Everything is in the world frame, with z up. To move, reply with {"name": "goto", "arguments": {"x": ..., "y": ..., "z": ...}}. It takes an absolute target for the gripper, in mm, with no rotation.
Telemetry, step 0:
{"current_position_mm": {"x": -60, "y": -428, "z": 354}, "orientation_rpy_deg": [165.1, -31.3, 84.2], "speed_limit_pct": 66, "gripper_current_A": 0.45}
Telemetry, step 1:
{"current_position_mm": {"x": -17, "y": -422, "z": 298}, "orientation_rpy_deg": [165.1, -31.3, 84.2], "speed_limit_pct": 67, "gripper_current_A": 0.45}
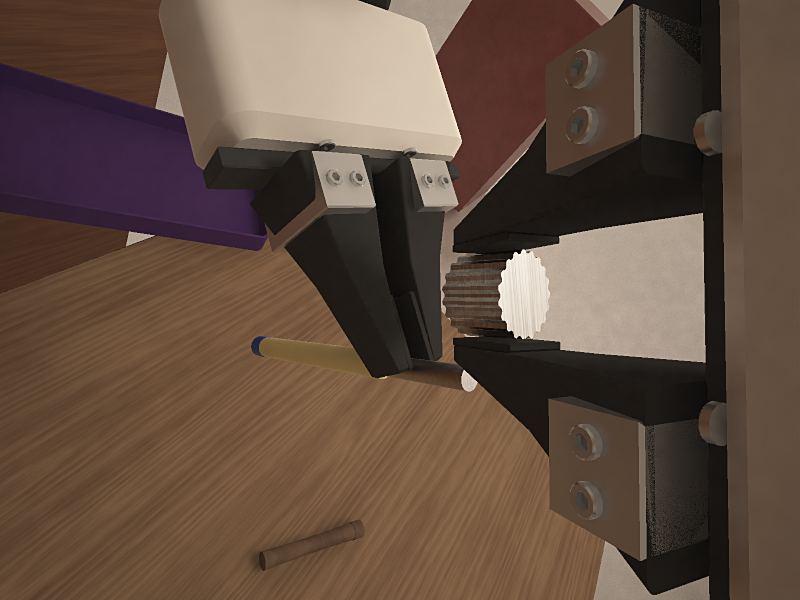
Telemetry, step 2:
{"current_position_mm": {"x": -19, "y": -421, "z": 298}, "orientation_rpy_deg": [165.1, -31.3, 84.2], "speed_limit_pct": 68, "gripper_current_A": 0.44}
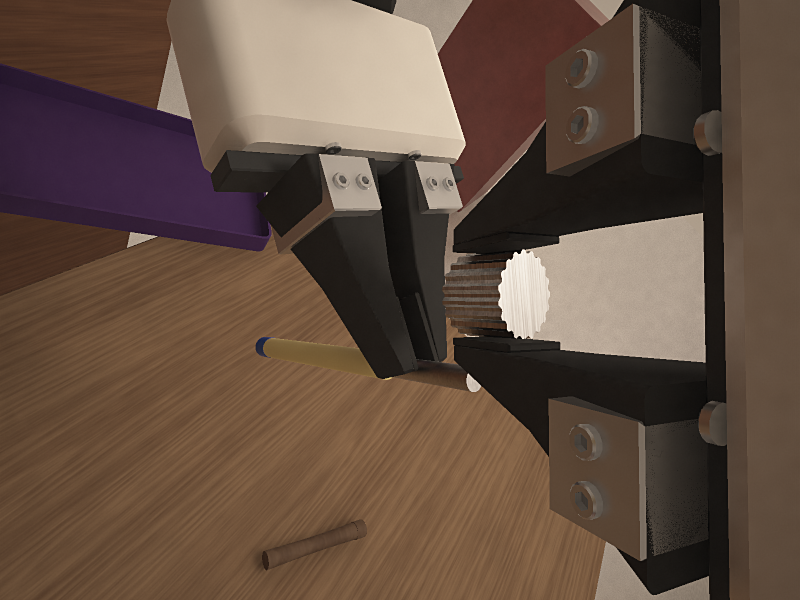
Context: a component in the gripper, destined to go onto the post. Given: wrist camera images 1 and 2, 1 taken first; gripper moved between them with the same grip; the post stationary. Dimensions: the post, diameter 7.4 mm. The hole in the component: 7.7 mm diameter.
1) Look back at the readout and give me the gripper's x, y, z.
{"x": -19, "y": -421, "z": 298}
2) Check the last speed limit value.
68%
